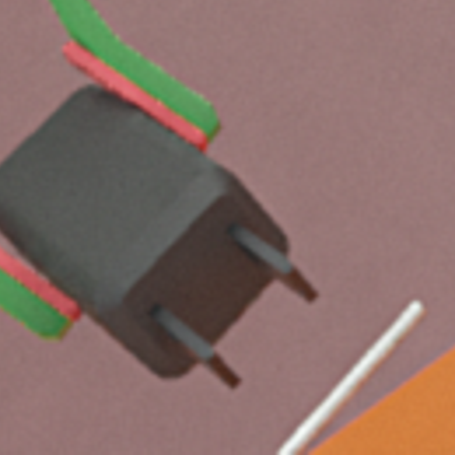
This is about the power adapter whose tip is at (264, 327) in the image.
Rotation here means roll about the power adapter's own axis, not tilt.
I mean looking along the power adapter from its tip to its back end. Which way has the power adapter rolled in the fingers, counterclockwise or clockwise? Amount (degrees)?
clockwise, 5.5 degrees
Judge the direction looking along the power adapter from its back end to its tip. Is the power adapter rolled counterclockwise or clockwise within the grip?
counterclockwise
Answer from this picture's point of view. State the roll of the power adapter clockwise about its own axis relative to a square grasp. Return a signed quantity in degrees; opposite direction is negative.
+5.5
